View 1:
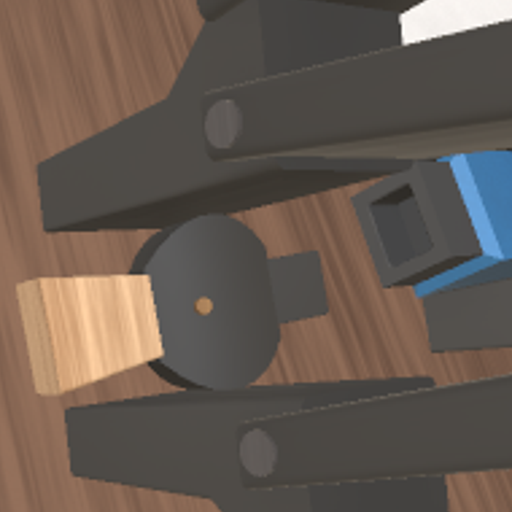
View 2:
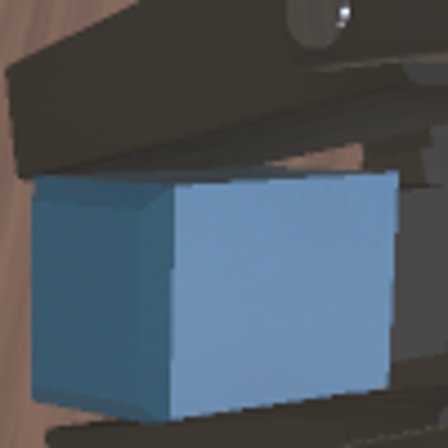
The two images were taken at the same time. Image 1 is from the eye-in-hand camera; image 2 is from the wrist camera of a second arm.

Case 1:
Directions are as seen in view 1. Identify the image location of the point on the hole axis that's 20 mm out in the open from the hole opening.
(310, 229)
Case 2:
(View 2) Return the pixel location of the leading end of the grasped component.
(398, 201)
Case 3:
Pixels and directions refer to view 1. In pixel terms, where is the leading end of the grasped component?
(313, 283)
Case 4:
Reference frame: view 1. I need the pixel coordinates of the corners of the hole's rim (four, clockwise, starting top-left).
(367, 204), (408, 183), (432, 248), (390, 268)
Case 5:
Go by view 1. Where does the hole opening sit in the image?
(399, 226)
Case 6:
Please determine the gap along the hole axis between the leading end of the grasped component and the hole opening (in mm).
12 mm
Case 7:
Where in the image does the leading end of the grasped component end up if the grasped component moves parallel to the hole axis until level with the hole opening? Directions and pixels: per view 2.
(321, 207)
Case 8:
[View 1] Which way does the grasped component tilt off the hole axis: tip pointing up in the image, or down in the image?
Up
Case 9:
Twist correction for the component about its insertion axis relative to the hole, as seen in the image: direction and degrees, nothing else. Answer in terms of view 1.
counterclockwise 15°
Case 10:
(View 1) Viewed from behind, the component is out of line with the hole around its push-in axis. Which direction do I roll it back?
Counterclockwise
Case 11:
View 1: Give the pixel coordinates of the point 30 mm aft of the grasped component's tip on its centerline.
(105, 324)
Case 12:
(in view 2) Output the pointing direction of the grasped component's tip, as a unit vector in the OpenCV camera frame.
[-0.38, 0.15, -0.91]
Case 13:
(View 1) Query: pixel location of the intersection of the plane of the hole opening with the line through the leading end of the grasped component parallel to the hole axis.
(362, 279)
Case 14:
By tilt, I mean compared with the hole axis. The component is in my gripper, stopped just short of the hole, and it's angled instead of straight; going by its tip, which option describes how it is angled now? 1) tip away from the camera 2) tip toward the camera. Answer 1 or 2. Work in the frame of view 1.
2
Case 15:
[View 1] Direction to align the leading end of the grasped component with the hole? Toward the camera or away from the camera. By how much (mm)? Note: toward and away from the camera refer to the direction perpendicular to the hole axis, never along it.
Toward, 6 mm
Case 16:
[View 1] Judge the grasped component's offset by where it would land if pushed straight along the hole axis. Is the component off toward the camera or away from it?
away
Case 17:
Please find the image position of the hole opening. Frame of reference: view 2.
(395, 265)
